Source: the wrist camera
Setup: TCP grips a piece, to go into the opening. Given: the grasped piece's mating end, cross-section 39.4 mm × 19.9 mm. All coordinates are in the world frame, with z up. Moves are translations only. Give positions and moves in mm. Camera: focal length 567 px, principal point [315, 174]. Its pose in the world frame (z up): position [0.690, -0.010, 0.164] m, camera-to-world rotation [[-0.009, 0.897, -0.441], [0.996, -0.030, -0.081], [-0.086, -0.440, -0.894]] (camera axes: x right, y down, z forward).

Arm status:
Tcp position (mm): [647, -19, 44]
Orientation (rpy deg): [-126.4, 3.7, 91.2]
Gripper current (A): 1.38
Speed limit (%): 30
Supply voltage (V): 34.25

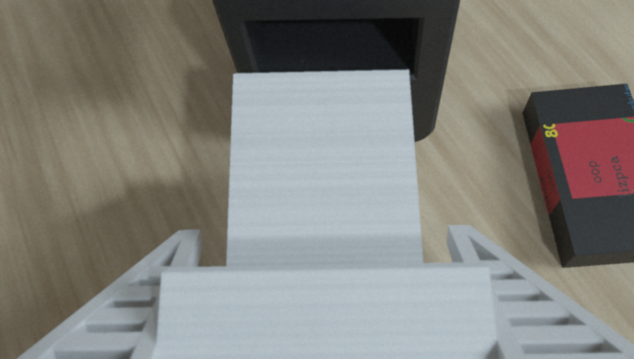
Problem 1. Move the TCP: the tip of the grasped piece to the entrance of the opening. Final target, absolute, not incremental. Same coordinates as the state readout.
[634, -16, 42]
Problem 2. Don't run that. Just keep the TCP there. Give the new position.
[647, -19, 44]
